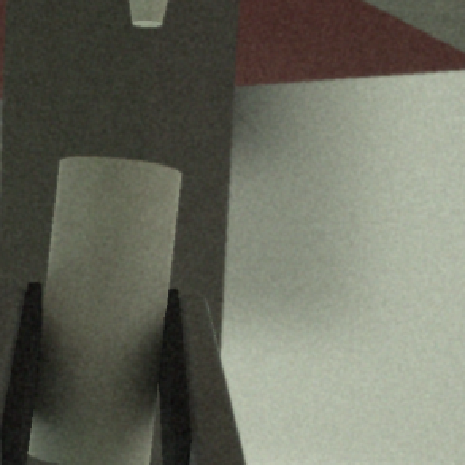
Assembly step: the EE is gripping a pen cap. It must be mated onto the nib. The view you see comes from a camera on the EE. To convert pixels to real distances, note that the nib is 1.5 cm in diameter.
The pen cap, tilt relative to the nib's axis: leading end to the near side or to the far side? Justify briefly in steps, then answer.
If it were straight, the pen cap would be seen about 86° from end-on
It's seen about 82° from end-on
Its tail end leans 86 - 82 = 4° to the near side, so its leading end points to the far side
So: Far side
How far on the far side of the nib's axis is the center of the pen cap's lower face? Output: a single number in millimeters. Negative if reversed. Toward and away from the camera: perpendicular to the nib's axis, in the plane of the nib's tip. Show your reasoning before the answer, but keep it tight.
Leading end at [120, 166], nib at [147, 23]
Gap along the axis ≈ 21.3 mm
Pushed straight on, it lands at [127, 30]
Its miss has a component of 7.0 px to the far side
Scale that way ≈ 1.39 px/mm
Offset = 7.0 / 1.39 = 5.0 mm
So: 5.0
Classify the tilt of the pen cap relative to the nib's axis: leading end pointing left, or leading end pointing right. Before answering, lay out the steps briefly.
Leading end at [120, 166]
30 mm back along its center line: [99, 355]
If it were straight, that would be at [112, 354]
The difference has a component of 12.1 px left
At about 6.29 px/mm, that's 12.1 / 6.29 = 1.9 mm
Its tail end leans asin(1.9 / 30) = 4° that way, so its leading end points right
So: Right
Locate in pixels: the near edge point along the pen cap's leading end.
[120, 157]
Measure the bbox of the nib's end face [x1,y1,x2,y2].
[132, 20, 161, 27]
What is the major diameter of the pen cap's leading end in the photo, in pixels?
122 px
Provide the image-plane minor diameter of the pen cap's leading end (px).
17 px
